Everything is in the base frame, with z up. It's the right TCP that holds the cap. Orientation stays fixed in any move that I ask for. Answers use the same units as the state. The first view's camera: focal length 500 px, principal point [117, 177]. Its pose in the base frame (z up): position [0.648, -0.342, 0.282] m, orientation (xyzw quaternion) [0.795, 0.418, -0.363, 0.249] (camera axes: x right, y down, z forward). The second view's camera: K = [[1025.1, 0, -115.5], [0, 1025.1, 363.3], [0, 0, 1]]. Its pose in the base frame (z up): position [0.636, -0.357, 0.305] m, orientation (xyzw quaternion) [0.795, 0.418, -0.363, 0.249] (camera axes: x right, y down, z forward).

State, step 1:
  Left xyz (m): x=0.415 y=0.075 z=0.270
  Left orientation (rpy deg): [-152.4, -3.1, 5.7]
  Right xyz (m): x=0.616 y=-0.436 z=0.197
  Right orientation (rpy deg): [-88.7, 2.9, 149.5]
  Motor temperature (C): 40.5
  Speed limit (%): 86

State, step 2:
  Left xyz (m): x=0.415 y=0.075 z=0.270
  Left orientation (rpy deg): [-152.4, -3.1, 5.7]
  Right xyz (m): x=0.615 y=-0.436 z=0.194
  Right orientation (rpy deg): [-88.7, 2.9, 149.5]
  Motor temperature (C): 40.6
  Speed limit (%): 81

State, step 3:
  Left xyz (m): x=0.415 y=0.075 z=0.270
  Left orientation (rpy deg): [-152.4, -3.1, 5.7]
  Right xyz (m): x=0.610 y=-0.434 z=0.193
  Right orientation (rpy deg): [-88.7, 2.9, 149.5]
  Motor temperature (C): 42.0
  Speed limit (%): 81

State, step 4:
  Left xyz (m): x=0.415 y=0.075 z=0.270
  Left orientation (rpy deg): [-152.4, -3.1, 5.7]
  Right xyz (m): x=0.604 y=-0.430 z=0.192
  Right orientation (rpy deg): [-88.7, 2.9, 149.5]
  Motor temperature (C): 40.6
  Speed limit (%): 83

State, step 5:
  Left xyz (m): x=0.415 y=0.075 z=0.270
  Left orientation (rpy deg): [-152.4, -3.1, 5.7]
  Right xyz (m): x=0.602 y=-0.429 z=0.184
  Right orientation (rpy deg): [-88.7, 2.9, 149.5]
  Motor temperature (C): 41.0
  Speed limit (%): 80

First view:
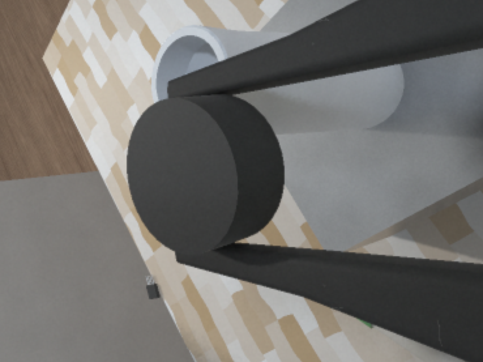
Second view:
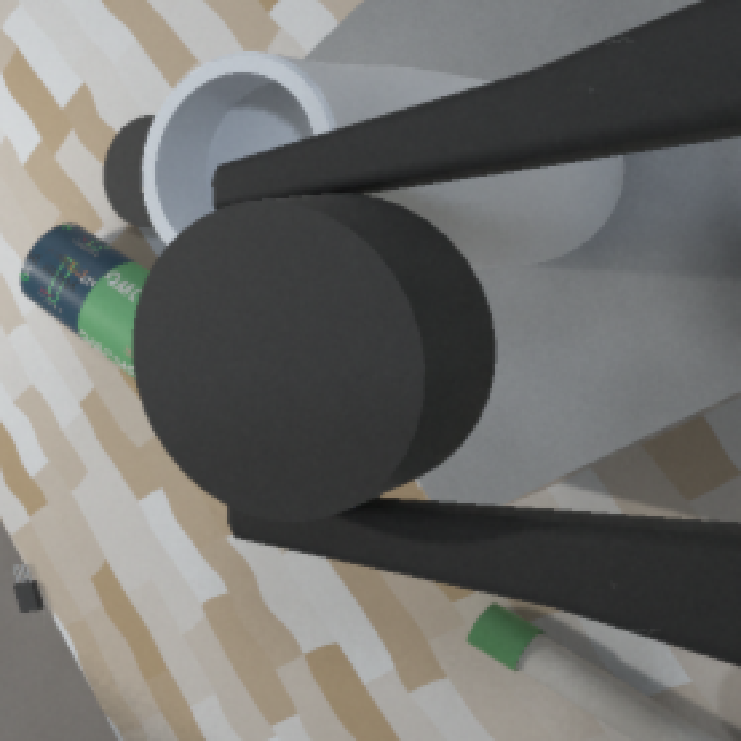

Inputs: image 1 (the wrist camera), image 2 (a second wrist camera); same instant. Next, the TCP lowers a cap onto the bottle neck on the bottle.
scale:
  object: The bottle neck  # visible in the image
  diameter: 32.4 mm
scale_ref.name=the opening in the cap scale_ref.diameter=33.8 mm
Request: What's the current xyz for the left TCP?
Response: x=0.415 y=0.075 z=0.270

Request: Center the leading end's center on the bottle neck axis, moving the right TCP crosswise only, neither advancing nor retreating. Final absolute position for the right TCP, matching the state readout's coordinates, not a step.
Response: x=0.570 y=-0.433 z=0.184

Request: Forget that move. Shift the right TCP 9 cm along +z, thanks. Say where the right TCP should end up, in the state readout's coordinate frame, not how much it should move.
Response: x=0.602 y=-0.429 z=0.274
